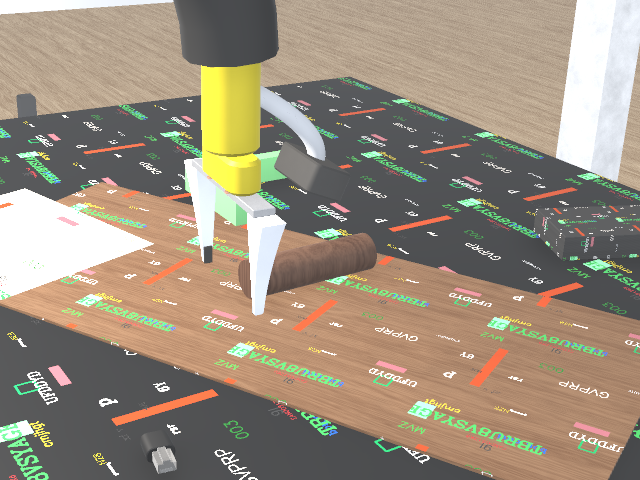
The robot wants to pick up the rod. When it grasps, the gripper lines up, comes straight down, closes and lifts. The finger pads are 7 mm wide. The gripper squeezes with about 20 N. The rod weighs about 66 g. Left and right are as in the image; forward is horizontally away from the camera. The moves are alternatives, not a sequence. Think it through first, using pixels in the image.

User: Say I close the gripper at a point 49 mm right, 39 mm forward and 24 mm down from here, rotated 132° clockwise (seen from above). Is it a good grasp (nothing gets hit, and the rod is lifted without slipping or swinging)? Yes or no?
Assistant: Open fingertips: (240, 285) and (350, 301)
Their height above the table: 14 mm
Way in: clear.
The fingers overlap it by 18 mm from their tips.
They only catch its edge, so the first finger pushes it aside.
Answer: No

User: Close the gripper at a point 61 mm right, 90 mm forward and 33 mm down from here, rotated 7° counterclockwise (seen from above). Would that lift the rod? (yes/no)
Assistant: Open fingertips: (279, 258) and (340, 298)
Their height above the table: 5 mm
Way in: clear.
The fingers overlap it by 29 mm from their tips.
Width at the pads: 33 mm
Once gripped, the pads press on it head-on.
Weight: about 66 g
Center of mass: (308, 264), 1 mm horizontally from the middle of where it's gripped
The pads can hold that.
Answer: yes
